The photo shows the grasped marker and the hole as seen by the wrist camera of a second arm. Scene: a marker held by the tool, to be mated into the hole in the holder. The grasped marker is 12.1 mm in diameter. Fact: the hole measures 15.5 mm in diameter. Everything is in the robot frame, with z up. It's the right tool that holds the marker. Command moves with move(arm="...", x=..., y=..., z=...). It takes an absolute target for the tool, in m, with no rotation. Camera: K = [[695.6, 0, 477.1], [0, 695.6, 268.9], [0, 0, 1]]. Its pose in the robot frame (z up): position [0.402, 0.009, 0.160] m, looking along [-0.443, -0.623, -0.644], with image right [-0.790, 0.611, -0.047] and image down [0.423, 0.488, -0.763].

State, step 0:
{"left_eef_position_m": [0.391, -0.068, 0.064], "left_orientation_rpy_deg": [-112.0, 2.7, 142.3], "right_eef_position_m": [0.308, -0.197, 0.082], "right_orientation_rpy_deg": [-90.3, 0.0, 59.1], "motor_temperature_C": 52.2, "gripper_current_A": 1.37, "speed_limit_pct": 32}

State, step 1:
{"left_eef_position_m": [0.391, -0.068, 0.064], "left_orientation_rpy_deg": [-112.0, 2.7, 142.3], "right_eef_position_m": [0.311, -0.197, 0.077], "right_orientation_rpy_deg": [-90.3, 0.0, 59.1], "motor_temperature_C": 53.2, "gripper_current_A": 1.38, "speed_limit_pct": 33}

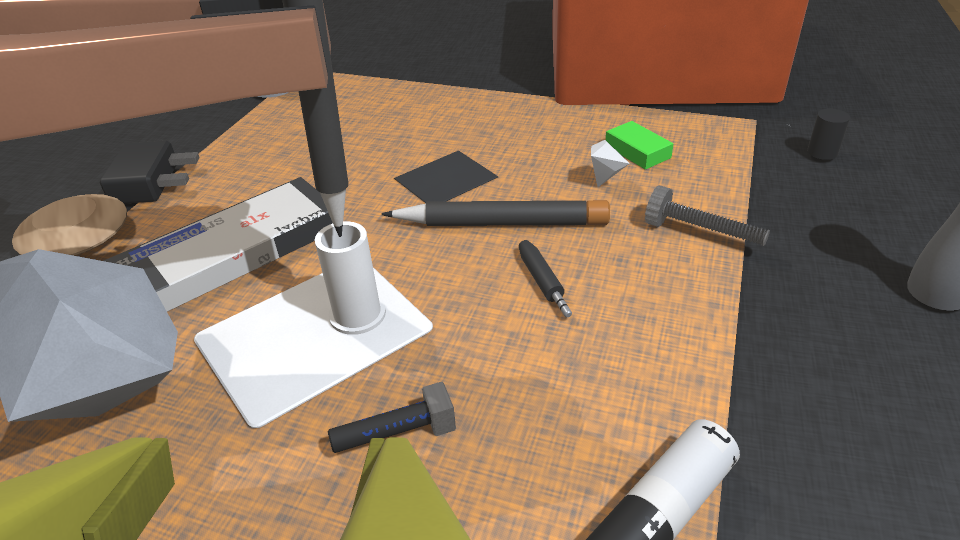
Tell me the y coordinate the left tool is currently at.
-0.068 m

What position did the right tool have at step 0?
[0.308, -0.197, 0.082]

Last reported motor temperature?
53.2 C

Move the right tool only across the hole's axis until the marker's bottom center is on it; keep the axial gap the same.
move(arm="right", x=0.311, y=-0.197, z=0.077)

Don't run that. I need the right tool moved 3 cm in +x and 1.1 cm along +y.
move(arm="right", x=0.341, y=-0.186, z=0.077)
